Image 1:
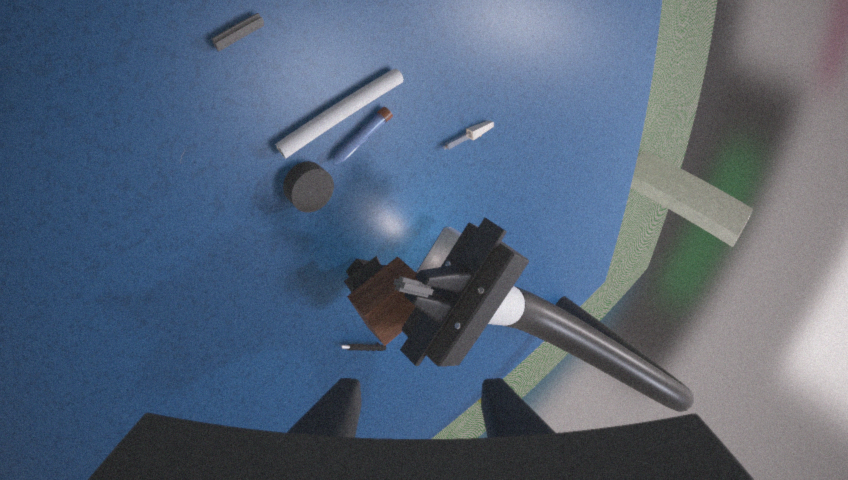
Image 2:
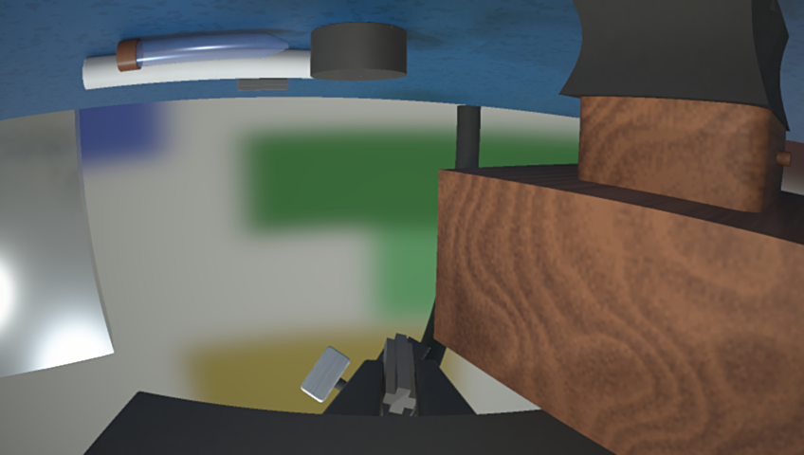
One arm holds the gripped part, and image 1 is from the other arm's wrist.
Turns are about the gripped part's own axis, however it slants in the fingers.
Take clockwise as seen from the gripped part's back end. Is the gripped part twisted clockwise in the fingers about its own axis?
yes
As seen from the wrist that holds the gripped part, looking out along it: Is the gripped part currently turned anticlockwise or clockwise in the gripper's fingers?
clockwise
